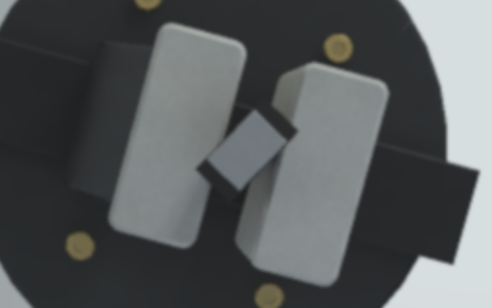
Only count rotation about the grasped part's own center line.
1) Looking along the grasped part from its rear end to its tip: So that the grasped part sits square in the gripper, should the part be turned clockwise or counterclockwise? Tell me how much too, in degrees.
clockwise, 29°
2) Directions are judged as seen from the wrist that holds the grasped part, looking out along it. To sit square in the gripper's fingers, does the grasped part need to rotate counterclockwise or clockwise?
clockwise
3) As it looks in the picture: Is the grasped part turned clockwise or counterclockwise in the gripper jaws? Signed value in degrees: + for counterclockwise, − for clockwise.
-29
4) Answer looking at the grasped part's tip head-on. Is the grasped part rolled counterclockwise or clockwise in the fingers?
clockwise
